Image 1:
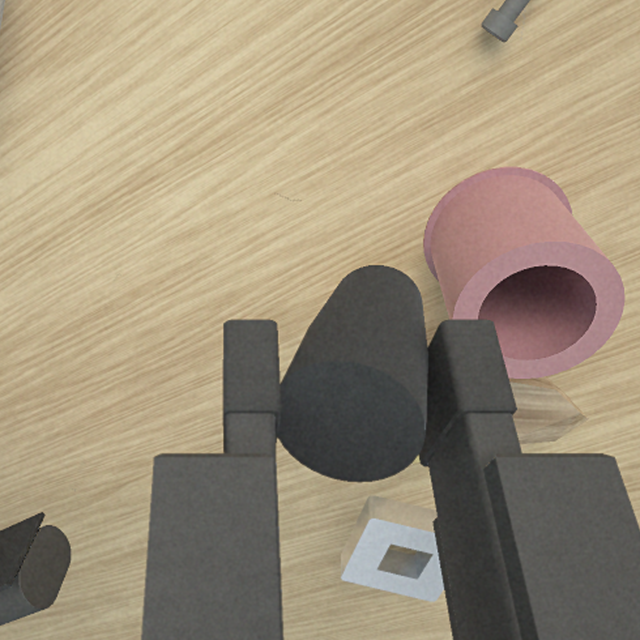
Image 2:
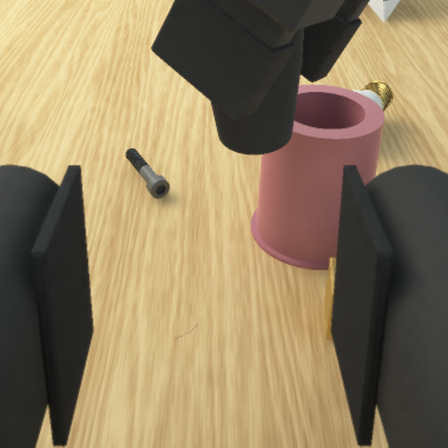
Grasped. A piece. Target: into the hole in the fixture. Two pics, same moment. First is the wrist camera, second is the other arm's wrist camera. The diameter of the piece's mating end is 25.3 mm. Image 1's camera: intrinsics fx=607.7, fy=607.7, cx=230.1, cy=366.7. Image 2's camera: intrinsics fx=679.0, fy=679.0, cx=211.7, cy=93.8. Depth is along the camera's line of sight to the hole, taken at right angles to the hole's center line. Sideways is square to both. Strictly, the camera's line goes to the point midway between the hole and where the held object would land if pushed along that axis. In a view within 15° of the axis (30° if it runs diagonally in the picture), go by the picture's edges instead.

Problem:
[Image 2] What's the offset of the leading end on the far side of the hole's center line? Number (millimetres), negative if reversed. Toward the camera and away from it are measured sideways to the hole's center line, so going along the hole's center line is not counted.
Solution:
-33
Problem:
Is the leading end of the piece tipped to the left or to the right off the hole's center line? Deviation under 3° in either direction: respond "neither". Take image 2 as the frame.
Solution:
Right
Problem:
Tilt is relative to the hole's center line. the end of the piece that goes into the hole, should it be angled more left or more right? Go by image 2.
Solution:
left
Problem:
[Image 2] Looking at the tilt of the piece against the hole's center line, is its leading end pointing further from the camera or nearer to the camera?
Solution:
Further
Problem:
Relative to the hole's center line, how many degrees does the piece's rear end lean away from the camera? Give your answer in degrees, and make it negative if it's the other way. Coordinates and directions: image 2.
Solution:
-9
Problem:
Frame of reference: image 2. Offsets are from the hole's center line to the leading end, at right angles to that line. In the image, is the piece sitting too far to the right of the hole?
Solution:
No
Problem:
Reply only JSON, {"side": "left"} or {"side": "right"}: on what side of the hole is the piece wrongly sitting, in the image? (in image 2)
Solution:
{"side": "left"}
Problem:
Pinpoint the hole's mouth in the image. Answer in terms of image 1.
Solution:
(535, 315)
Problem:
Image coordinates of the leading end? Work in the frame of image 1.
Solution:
(377, 305)
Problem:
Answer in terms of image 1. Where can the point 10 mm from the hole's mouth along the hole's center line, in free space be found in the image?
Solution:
(547, 337)
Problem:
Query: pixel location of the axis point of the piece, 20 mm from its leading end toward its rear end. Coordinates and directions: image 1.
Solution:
(365, 350)
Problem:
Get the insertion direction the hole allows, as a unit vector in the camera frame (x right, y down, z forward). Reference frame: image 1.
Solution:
[0.15, -0.57, 0.81]
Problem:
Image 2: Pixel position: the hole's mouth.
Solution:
(323, 109)
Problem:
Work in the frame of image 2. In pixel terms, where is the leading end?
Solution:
(255, 131)
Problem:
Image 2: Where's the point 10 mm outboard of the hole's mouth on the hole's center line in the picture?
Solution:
(327, 81)
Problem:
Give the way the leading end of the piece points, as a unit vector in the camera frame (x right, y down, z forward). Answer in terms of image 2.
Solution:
[0.07, 0.83, 0.55]
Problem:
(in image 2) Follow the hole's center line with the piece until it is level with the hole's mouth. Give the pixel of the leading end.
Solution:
(253, 156)
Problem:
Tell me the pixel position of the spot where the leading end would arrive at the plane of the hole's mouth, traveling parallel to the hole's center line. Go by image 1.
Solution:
(375, 289)
